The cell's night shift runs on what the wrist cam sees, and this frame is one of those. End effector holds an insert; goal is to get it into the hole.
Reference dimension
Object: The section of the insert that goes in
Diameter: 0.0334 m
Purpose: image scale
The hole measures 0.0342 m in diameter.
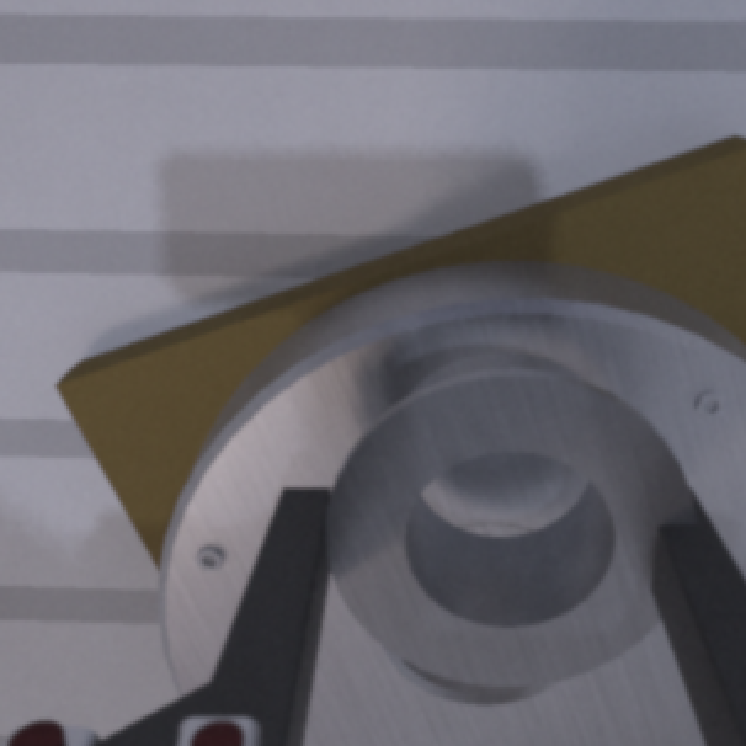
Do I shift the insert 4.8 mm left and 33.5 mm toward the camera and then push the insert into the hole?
Not yet. That move goes the wrong way. Shift the insert 4.8 mm left and 33.5 mm away from the camera. Then slide it straight in.
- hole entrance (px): [487, 618]
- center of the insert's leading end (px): [501, 460]
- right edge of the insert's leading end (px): [620, 449]
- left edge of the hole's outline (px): [383, 628]
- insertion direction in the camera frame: [0.00, -0.39, 0.92]
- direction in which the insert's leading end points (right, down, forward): [0.02, -0.40, 0.92]
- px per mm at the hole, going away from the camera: 5.0
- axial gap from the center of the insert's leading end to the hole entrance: 8.2 mm
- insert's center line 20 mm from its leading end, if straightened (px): [513, 541]
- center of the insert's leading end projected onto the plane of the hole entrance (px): [498, 433]
